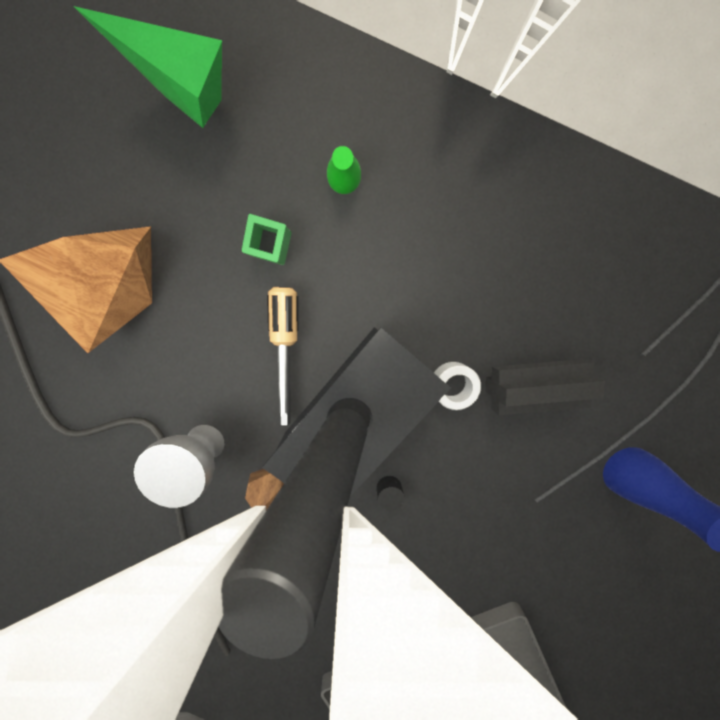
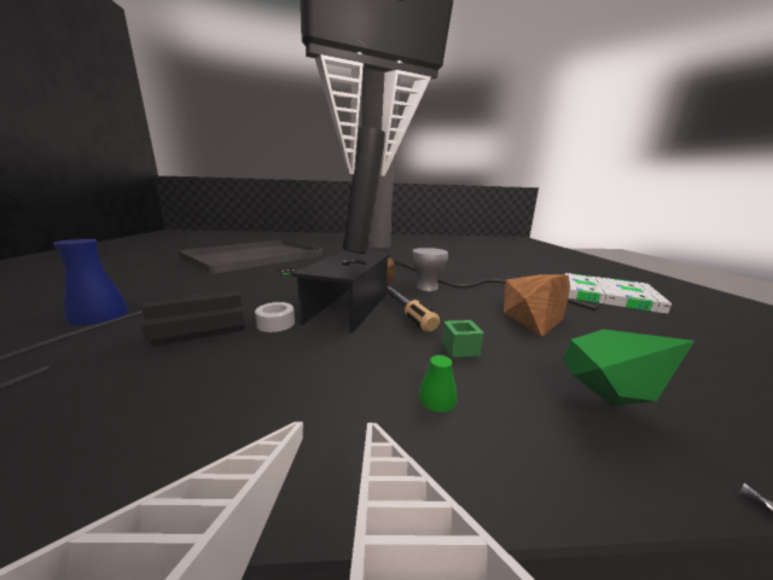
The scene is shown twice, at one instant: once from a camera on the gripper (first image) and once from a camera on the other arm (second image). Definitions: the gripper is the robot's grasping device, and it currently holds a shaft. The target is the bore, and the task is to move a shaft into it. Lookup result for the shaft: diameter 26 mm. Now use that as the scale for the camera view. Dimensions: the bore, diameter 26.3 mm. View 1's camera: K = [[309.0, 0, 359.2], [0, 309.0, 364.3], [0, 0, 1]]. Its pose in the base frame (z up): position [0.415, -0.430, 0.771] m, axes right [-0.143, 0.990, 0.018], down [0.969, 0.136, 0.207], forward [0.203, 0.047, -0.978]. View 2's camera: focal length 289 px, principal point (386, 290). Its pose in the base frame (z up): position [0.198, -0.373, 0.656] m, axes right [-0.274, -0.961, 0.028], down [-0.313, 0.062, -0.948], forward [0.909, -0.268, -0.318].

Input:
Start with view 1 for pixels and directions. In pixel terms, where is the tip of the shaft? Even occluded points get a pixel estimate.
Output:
(346, 428)
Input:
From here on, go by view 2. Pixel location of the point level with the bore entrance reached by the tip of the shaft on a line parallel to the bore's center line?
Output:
(355, 262)
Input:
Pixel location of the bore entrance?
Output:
(353, 262)
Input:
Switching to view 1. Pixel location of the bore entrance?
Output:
(349, 419)
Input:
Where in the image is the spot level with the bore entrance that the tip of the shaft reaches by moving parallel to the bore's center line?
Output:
(346, 420)
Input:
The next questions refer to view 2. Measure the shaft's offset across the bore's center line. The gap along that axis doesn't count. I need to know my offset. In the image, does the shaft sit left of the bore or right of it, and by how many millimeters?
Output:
Right of it, 1.8 mm
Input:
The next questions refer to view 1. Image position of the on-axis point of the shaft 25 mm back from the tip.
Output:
(337, 447)
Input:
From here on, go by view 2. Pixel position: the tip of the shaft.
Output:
(355, 251)
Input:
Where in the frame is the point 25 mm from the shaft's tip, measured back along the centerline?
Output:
(358, 226)
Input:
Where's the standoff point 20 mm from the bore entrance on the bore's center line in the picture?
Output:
(353, 243)
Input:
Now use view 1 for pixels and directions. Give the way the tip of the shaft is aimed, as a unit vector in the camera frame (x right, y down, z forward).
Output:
[0.14, -0.20, 0.97]
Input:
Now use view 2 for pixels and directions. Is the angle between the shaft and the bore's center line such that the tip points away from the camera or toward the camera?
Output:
toward
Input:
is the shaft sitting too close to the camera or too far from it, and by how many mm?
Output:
too far from the camera, 1.1 mm
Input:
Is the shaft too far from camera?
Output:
Yes
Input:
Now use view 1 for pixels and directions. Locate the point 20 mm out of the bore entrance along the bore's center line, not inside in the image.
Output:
(349, 433)
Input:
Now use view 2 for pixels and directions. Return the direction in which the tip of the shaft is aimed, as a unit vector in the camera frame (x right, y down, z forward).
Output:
[-0.17, 0.95, 0.26]
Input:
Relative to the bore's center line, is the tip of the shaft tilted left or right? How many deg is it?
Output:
9° left
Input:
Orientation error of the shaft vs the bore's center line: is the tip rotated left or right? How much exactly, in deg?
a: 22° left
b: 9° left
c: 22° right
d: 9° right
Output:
b
